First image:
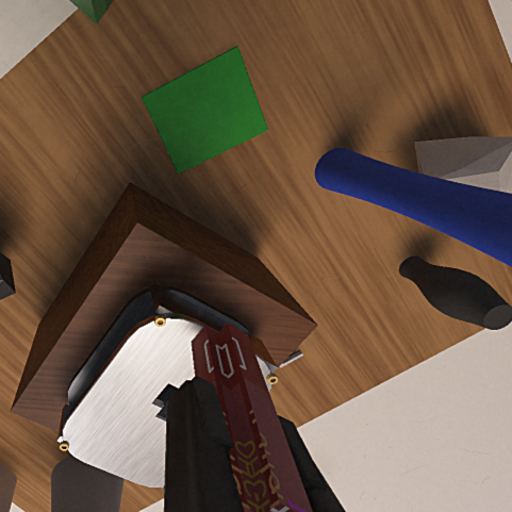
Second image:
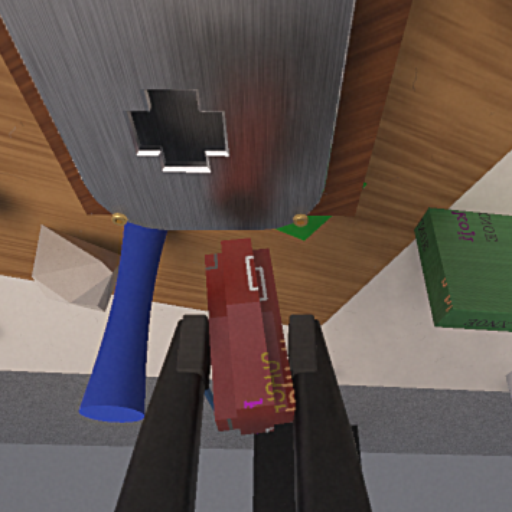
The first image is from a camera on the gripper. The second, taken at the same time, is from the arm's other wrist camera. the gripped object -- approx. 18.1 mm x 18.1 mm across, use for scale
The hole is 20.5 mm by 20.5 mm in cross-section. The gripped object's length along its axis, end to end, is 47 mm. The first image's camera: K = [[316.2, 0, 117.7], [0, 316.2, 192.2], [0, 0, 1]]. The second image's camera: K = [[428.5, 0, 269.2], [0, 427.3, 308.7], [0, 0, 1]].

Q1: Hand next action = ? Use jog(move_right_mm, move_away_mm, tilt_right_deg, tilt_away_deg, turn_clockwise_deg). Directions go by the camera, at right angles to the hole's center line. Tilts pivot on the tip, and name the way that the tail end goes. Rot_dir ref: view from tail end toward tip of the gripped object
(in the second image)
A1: jog(-17.5, -32.9, -7, 5, 0)
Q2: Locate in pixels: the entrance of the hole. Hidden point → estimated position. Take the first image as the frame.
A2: (182, 404)
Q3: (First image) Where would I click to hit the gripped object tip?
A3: (220, 347)
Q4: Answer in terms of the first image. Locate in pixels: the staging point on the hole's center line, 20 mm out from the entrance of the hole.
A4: (195, 460)
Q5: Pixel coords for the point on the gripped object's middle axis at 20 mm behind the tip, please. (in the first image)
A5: (233, 402)
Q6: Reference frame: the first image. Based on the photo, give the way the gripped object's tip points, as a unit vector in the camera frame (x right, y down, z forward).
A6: [0.13, -0.28, 0.95]
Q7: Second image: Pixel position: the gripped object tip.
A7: (237, 260)
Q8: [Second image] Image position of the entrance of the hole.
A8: (178, 134)
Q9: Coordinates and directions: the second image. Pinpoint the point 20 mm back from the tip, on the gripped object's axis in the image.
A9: (244, 319)
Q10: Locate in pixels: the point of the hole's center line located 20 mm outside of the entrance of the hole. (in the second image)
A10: (168, 200)
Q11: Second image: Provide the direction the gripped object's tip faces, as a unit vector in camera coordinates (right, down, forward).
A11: [-0.13, -0.83, 0.54]
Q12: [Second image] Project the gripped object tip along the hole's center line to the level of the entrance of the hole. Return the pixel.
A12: (239, 234)
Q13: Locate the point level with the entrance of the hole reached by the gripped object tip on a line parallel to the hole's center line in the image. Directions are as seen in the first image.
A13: (212, 327)
